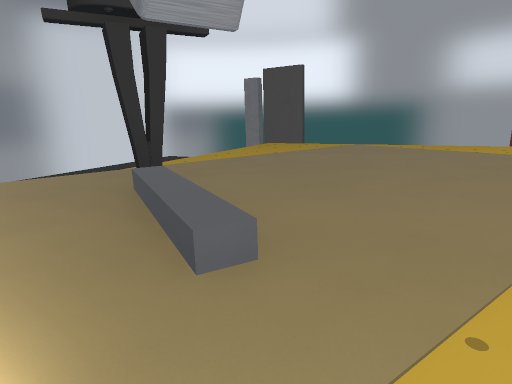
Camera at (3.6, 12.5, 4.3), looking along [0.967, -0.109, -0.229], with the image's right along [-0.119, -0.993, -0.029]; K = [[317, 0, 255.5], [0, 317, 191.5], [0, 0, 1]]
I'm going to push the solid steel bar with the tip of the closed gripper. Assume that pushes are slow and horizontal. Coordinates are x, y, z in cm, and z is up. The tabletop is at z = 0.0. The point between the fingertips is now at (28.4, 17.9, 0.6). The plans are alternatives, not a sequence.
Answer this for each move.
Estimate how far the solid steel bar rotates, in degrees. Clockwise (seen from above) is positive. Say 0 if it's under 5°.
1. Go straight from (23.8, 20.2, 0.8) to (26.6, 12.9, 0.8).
37
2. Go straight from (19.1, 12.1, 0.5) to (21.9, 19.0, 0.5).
-23
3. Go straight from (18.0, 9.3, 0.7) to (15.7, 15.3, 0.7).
27
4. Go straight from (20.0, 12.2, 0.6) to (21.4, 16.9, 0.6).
-20
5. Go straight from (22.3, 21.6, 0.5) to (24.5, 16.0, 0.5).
20
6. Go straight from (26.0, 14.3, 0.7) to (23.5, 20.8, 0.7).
-34
